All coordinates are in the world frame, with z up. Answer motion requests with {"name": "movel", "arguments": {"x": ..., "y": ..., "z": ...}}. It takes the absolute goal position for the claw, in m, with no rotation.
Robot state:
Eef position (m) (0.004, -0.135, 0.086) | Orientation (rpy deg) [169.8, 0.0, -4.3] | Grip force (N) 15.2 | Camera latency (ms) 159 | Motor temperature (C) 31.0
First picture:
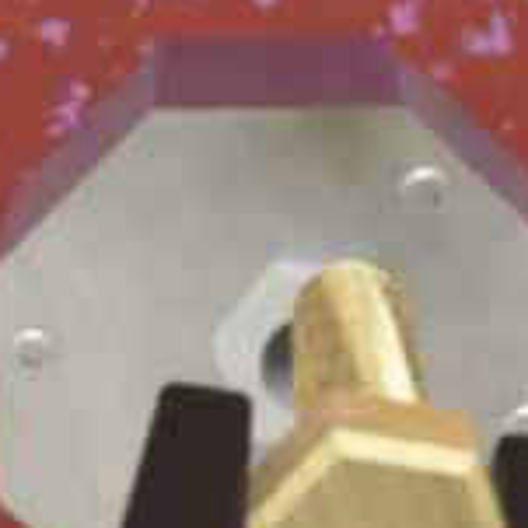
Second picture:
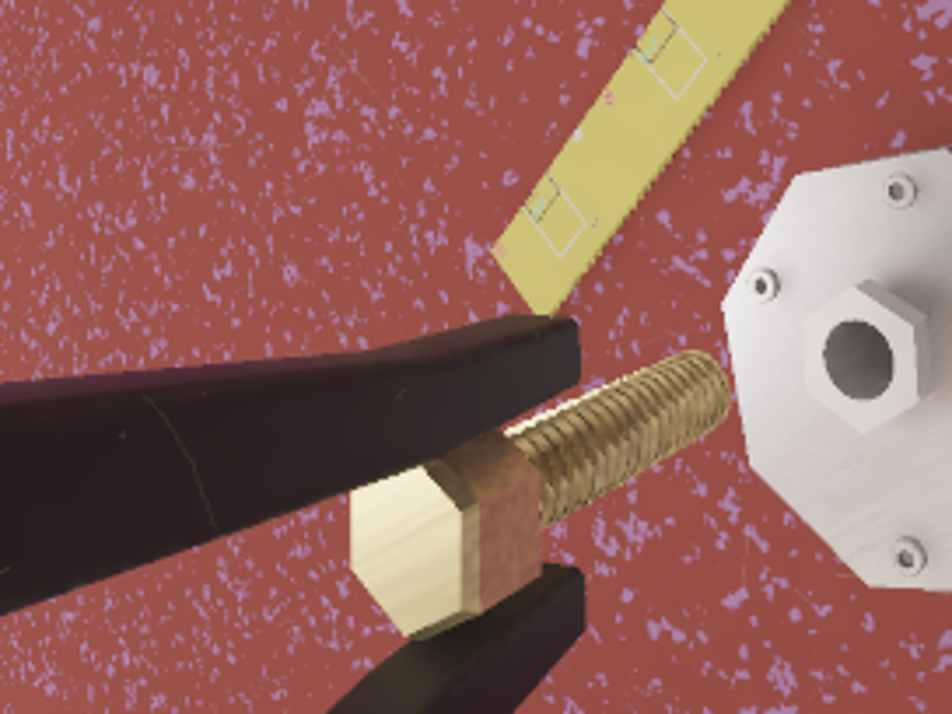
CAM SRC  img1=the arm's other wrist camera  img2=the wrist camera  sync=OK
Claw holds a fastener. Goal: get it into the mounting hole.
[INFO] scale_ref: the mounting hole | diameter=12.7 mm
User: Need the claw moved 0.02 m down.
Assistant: {"name": "movel", "arguments": {"x": 0.004, "y": -0.135, "z": 0.066}}
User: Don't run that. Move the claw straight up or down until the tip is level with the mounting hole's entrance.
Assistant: {"name": "movel", "arguments": {"x": 0.004, "y": -0.135, "z": 0.066}}
